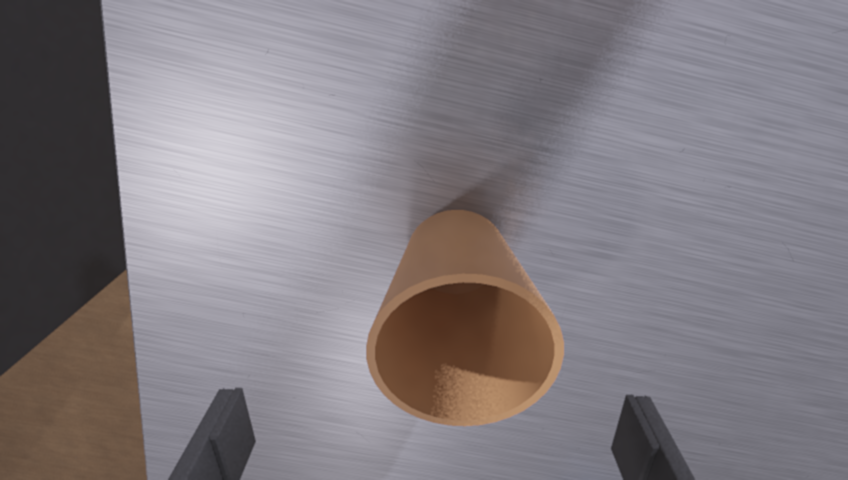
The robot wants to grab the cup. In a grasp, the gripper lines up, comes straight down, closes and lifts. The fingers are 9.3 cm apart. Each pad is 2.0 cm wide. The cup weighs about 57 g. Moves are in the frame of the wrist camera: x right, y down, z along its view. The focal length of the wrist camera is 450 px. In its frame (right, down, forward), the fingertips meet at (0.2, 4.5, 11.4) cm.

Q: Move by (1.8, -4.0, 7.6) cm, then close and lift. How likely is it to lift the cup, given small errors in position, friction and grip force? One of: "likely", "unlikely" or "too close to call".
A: too close to call

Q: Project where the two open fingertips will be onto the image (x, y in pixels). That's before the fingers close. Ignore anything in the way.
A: (361, 250) and (581, 252)

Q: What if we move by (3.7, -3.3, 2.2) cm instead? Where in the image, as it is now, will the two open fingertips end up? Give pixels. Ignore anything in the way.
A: (401, 278) and (710, 281)
